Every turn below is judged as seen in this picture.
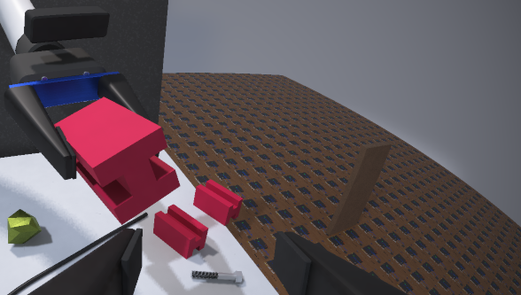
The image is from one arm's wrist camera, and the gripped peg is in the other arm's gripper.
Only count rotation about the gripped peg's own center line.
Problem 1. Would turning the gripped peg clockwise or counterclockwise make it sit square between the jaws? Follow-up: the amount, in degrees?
clockwise, 20°
